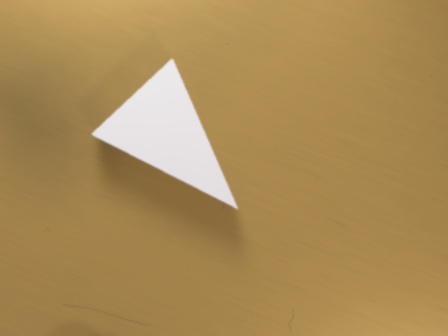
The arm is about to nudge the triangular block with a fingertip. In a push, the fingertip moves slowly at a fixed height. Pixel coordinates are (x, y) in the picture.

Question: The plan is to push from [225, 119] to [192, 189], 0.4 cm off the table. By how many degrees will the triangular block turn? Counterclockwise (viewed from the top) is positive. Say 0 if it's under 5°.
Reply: -35
